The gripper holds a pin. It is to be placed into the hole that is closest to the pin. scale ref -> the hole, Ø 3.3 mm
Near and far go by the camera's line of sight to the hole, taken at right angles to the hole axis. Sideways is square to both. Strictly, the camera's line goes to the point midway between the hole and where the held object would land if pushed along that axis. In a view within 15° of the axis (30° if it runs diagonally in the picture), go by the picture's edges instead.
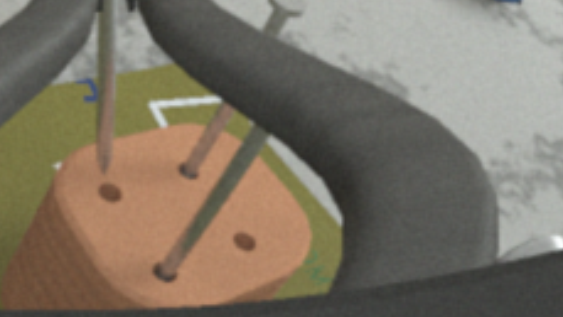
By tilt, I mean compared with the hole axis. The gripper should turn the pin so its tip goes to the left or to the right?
So the tip goes to the left.
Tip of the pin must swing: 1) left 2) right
1
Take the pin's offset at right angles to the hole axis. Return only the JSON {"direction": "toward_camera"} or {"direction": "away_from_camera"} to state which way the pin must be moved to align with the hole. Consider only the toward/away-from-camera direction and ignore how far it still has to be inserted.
{"direction": "toward_camera"}
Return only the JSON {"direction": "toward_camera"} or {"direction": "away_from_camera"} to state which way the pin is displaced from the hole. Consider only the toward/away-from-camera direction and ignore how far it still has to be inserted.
{"direction": "away_from_camera"}
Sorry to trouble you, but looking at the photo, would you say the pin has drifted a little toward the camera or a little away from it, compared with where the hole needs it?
away
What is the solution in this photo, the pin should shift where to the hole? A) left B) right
B
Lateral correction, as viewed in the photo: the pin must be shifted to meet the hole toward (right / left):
Right
